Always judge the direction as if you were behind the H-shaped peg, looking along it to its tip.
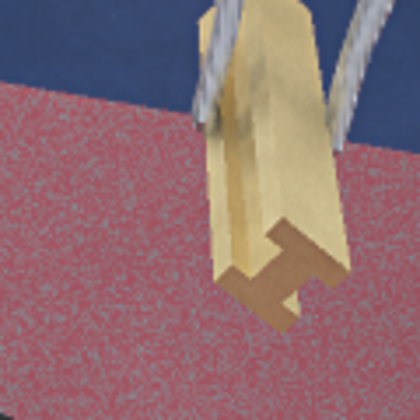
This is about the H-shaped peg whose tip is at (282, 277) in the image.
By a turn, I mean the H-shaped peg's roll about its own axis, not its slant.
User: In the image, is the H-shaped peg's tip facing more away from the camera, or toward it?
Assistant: toward
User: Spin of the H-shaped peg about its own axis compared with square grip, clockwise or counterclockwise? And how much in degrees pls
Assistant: 28 deg counterclockwise
